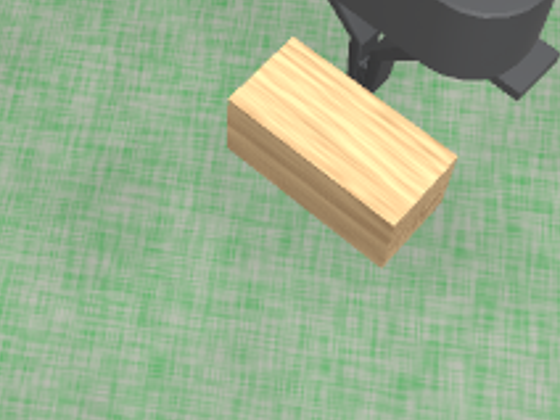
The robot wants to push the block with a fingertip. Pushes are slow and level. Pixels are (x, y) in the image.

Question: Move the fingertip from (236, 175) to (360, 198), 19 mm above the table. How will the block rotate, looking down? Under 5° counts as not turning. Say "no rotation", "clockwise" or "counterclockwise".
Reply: counterclockwise
